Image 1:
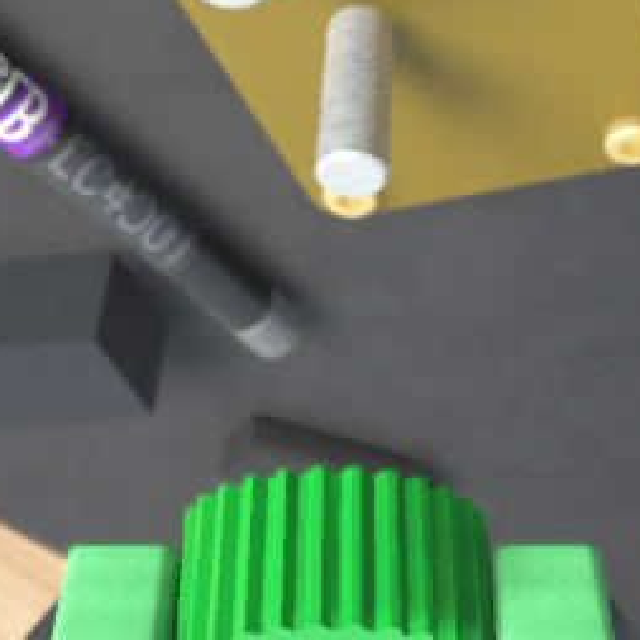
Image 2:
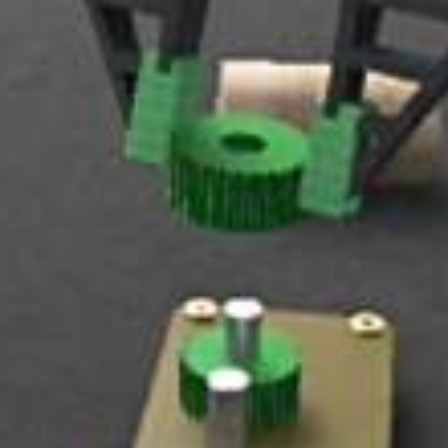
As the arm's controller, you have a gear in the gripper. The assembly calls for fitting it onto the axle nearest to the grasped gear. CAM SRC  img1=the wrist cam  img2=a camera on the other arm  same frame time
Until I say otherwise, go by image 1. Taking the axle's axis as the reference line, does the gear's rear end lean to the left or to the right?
Right
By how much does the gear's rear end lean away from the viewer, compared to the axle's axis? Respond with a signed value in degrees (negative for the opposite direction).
1
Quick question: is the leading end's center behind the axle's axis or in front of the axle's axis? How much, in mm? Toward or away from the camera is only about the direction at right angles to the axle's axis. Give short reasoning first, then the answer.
Image 1: leading end at (335, 530), axle at (351, 178)
Image 2: leading end at (238, 201), axle at (228, 379)
Let g be the gap along the axis, d the offset away from image 1's camera, and s the offset to the right in image 1
s ≈ 0.4 mm
In image 1 it looks 24.6 mm out along the axis: 0.8 g + 0.61 d = 24.6
In image 2 it looks 26.4 mm out along the axis: 0.87 g - 0.44 d - 0.23 s = 26.4
Solving: g = 30.6 mm, d = 0.2 mm
=> 0.2 mm behind
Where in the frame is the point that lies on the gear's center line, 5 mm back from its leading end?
(334, 605)
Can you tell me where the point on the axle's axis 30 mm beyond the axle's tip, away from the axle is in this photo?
(329, 519)
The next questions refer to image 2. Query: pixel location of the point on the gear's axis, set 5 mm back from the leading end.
(241, 171)
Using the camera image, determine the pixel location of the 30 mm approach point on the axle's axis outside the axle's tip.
(236, 204)
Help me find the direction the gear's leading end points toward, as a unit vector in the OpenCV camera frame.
[-0.07, 0.83, 0.56]
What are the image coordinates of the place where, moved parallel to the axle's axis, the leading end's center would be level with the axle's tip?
(229, 380)
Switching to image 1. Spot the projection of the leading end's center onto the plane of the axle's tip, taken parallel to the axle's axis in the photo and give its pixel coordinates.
(356, 181)
